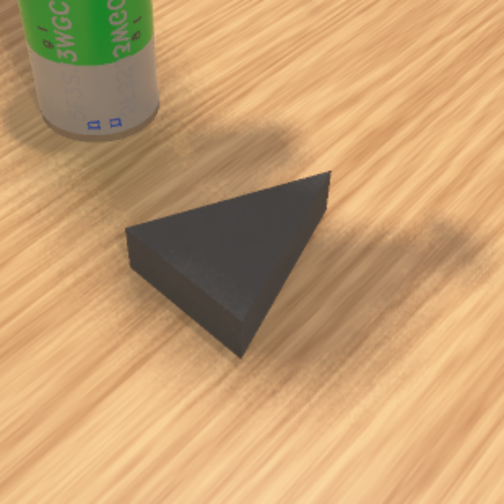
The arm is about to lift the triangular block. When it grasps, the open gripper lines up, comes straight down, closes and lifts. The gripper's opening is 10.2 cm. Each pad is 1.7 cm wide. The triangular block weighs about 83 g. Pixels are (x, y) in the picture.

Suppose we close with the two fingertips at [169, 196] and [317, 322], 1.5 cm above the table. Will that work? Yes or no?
Yes
